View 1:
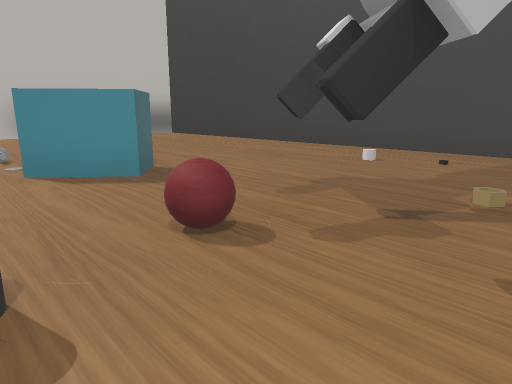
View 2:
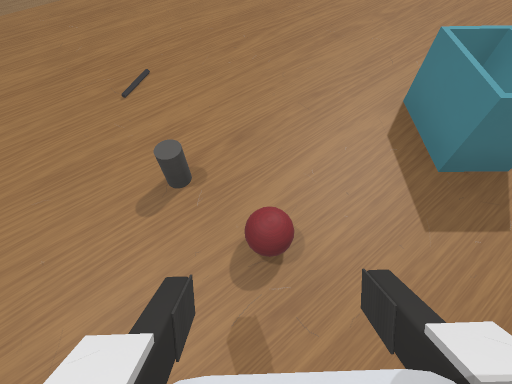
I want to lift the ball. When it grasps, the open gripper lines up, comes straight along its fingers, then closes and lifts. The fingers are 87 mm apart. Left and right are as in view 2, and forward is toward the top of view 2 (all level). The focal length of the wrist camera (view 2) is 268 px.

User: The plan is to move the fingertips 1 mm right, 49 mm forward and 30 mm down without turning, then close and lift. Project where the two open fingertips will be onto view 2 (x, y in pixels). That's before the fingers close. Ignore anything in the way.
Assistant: (213, 234) and (334, 230)

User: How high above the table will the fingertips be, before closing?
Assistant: 36 mm

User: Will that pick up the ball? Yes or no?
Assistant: No
